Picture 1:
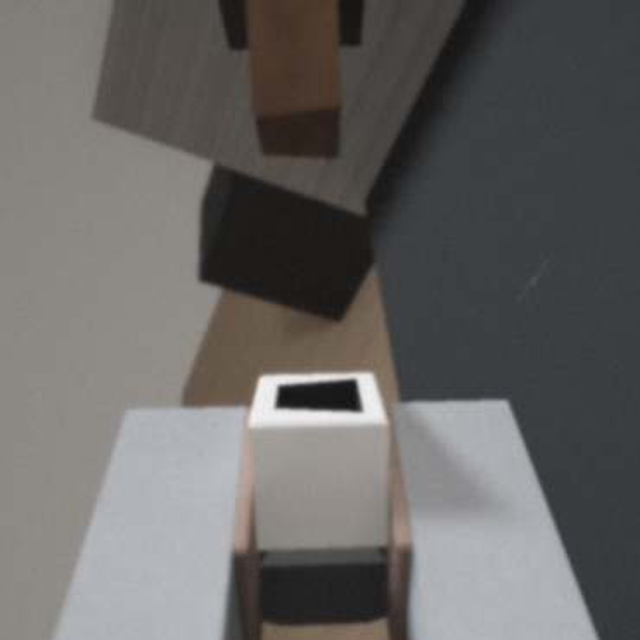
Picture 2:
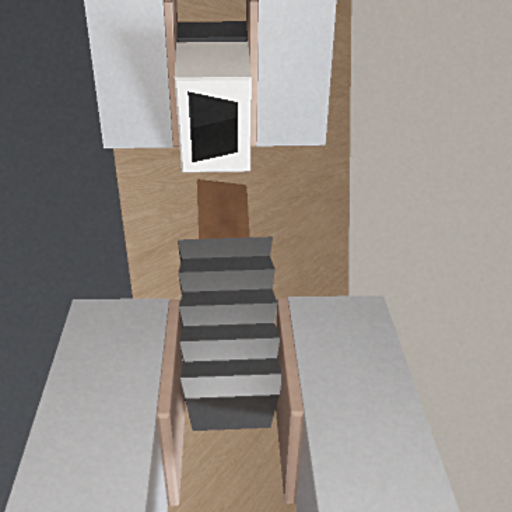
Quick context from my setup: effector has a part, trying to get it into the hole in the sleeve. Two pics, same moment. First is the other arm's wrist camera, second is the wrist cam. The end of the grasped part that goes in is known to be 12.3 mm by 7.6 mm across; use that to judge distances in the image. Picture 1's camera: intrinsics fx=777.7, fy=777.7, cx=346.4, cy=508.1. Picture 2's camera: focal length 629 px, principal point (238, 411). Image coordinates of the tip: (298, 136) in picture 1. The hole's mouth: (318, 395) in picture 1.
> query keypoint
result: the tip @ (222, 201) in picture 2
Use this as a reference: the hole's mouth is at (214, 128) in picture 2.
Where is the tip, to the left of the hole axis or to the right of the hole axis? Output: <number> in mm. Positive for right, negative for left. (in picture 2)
1.1
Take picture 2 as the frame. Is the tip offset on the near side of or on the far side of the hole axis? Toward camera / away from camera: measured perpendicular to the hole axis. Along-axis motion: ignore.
Near side
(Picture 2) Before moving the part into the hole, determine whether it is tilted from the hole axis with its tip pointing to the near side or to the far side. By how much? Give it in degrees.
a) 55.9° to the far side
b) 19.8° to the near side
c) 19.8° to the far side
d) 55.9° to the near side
b
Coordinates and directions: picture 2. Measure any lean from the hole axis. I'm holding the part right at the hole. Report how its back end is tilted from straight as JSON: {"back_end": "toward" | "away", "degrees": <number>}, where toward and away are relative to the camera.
{"back_end": "away", "degrees": 19.8}
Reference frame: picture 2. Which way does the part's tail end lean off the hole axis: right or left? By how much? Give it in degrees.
Right, 1.2°
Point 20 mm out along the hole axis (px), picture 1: (312, 192)
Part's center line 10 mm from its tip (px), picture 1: (292, 22)
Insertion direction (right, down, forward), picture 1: [0.01, 0.91, 0.40]
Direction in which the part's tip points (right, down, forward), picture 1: [0.05, 1.00, 0.07]
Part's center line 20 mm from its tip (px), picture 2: (227, 315)
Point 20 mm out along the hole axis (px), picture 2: (215, 193)
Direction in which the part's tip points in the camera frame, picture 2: [-0.05, -0.96, 0.28]
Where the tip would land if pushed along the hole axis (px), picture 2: (220, 118)
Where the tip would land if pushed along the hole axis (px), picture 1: (307, 400)
